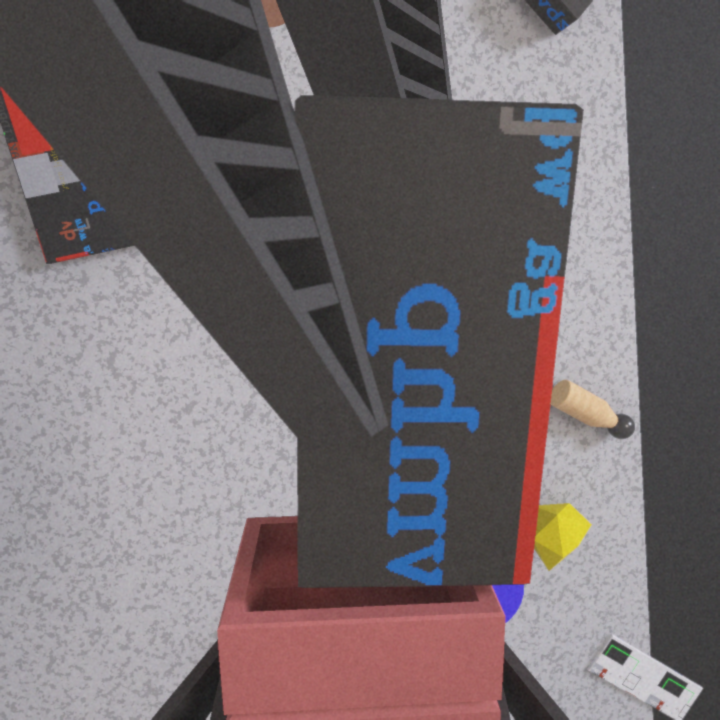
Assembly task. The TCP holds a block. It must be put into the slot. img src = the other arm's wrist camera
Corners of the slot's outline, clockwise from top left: [260, 523], [446, 516], [479, 601], [242, 612]
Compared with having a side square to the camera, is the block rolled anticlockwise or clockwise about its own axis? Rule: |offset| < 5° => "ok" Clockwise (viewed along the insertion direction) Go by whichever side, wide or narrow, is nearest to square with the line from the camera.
Anticlockwise
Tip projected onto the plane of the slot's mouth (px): [404, 557]
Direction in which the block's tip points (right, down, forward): [-0.02, 0.96, 0.27]
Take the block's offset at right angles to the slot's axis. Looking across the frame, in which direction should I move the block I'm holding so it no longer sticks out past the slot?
To the left.
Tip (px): [404, 542]
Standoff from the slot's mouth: 2.5 mm
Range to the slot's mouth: 9.6 cm
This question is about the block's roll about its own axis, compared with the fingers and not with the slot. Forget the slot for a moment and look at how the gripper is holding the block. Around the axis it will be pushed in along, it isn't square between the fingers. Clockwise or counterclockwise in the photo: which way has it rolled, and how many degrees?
counterclockwise, 31 degrees
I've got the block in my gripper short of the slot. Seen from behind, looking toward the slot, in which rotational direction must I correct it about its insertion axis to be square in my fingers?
Clockwise
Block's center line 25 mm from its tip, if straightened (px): [405, 384]
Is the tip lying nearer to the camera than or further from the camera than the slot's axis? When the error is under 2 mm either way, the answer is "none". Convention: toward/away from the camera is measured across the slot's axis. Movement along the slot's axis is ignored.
none
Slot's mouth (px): [357, 558]
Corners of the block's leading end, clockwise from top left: [308, 507], [483, 506], [523, 584], [303, 588]
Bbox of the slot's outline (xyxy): [242, 516, 479, 612]
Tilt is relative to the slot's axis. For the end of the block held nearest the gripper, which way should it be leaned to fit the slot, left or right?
left
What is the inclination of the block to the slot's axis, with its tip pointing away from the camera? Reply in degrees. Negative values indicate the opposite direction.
1
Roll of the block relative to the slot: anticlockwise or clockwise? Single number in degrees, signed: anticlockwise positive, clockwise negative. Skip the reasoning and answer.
0
